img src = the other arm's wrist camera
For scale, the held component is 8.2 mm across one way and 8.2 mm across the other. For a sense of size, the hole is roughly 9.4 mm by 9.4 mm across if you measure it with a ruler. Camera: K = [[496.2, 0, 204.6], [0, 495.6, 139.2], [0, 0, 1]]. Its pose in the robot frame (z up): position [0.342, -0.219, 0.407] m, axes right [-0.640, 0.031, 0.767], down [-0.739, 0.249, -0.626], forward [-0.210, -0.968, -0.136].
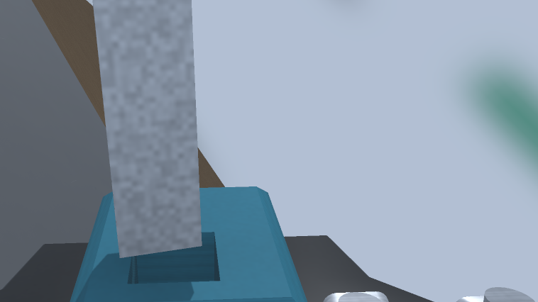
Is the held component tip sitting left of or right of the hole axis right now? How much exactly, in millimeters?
1.9 mm left

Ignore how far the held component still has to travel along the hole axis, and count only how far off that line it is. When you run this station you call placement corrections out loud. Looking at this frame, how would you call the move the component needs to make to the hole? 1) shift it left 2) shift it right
2

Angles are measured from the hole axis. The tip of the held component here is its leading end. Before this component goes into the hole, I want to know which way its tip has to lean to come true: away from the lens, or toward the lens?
Away from the lens

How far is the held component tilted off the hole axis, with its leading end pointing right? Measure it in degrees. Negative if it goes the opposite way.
1

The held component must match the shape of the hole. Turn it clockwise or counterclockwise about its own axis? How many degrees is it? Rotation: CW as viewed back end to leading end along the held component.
10° clockwise

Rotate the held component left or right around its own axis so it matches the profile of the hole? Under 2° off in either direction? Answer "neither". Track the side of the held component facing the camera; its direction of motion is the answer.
Left

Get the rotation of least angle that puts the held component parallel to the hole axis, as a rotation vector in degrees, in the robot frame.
[-1, -2, 2]

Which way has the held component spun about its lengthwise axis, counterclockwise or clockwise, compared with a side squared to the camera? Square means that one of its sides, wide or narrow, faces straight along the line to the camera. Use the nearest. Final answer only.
Counterclockwise
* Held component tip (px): [156, 232]
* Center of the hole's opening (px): [174, 255]
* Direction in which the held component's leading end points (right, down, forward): [0.04, 0.95, 0.32]
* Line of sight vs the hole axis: 56°
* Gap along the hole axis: 3.2 mm
